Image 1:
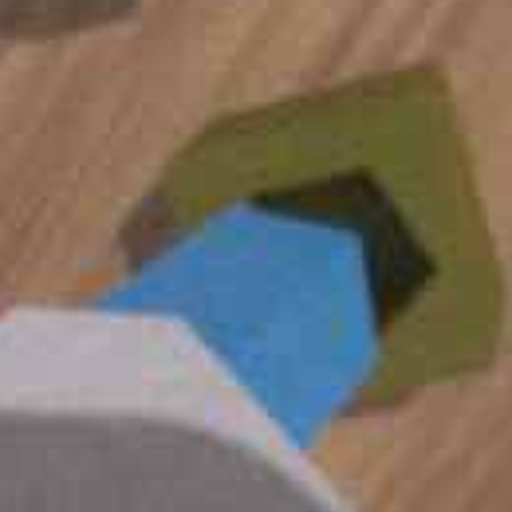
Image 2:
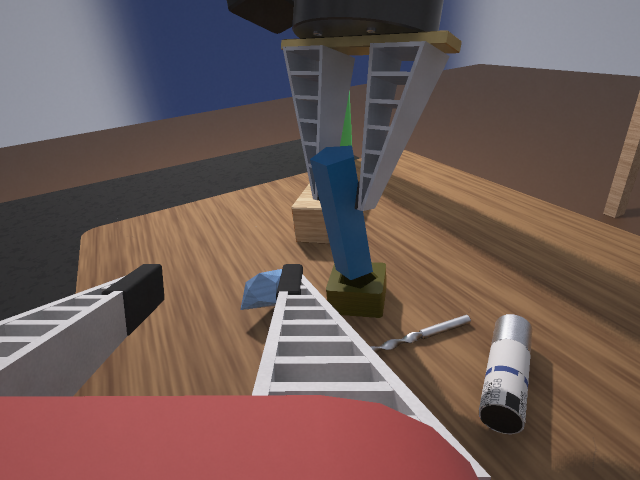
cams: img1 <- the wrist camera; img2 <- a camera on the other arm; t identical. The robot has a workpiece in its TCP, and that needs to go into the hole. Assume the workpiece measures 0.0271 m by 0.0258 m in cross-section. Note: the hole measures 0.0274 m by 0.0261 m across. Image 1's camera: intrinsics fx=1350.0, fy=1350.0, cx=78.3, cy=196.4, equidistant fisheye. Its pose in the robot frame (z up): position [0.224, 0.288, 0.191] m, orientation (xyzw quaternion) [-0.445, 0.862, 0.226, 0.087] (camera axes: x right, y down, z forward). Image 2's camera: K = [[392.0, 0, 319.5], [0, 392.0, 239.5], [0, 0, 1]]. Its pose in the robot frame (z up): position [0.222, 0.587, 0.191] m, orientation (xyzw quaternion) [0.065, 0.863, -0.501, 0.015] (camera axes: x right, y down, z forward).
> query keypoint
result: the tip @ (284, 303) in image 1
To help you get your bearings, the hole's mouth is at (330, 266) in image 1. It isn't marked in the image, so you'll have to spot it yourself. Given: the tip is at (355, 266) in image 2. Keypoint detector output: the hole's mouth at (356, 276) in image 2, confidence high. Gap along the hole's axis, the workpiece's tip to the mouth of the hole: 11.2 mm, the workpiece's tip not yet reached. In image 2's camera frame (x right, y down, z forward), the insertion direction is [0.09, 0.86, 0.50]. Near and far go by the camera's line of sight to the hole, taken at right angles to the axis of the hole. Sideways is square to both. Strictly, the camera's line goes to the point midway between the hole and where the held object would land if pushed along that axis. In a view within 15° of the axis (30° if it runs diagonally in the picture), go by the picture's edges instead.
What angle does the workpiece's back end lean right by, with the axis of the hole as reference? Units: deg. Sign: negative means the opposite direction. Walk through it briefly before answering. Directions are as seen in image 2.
Tip at (355, 266)
50 mm back along its center line: (343, 207)
If it were straight, that would be at (351, 202)
The difference has a component of 8.2 px left
At about 1.55 px/mm, that's 8.2 / 1.55 = 5.3 mm
Its back end leans asin(5.3 / 50) = 6° that way, so its tip points right
So: -6
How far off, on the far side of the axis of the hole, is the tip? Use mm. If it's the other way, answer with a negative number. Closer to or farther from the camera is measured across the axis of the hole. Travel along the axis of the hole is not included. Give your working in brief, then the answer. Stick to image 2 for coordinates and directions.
Image 2: tip at (355, 266), hole at (356, 276)
Image 1: tip at (284, 303), hole at (330, 266)
Let g be the gap along the axis, d the offset away from image 2's camera, and s the offset to the right in image 2
s ≈ -0.7 mm
In image 2 it looks 6.7 mm out along the axis: 0.81 g + 0.58 d = 6.7
In image 1 it looks 7.0 mm out along the axis: 0.4 g - 0.72 d + 0.57 s = 7.0
Solving: g = 11.2 mm, d = -4.1 mm
So: -4.1
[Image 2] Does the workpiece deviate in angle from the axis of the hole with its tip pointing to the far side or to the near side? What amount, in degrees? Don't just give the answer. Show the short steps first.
Tip at (355, 266)
50 mm back along its center line: (343, 207)
If it were straight, that would be at (351, 202)
The difference has a component of 3.3 px to the near side
At about 0.66 px/mm, that's 3.3 / 0.66 = 5.0 mm
Its back end leans asin(5.0 / 50) = 6° that way, so its tip points to the far side
So: Far side, 6°
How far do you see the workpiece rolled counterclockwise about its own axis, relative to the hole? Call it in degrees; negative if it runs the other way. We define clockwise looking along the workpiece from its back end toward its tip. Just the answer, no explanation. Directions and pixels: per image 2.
-24
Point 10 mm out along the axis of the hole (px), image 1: (315, 293)
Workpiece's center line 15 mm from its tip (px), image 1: (241, 344)
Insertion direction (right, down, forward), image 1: [0.35, -0.31, 0.88]
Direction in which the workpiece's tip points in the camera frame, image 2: [0.20, 0.80, 0.57]
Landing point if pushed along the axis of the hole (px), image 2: (356, 279)
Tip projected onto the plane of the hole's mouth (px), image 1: (302, 272)
